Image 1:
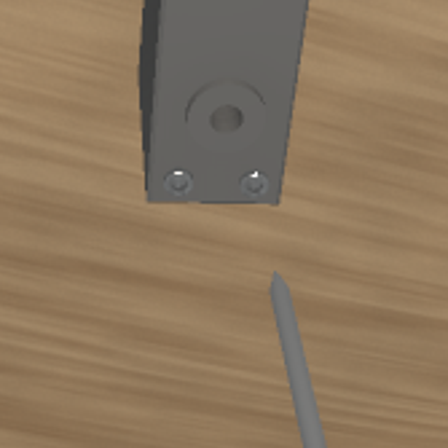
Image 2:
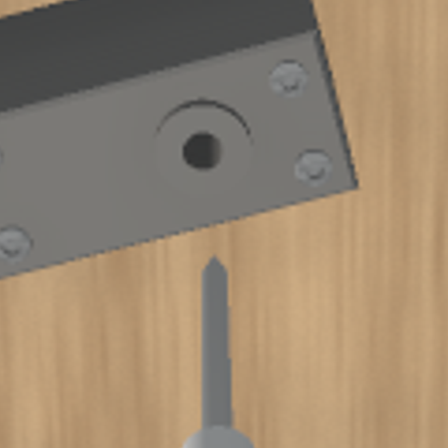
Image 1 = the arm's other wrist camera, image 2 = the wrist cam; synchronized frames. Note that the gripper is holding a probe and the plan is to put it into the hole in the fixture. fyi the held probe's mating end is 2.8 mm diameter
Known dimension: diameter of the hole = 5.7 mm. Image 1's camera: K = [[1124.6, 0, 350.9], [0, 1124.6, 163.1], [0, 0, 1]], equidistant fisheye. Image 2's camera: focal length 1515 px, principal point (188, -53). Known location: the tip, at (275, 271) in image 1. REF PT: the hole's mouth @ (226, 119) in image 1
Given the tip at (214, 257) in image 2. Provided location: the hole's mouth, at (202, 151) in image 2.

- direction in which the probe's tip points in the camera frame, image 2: [0.01, -0.26, 0.96]
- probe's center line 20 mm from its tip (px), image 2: (216, 347)
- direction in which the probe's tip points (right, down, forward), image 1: [-0.19, -0.54, 0.82]
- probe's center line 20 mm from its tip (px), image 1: (296, 364)
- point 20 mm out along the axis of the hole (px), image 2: (203, 213)
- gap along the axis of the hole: 40 mm
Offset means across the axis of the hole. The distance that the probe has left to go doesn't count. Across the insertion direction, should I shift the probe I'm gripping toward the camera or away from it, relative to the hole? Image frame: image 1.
I should shift it toward the camera.
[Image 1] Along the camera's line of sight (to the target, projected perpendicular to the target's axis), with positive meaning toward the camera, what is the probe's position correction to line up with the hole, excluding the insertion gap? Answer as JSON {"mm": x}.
{"mm": 3}
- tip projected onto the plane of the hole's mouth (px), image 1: (244, 130)
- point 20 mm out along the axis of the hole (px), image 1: (239, 183)
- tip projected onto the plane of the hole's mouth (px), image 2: (211, 126)
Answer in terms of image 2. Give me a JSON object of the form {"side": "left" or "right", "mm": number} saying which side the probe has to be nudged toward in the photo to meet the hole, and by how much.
{"side": "left", "mm": 1}
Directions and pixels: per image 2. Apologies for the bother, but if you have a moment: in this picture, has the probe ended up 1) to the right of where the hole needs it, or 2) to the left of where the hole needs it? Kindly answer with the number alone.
1
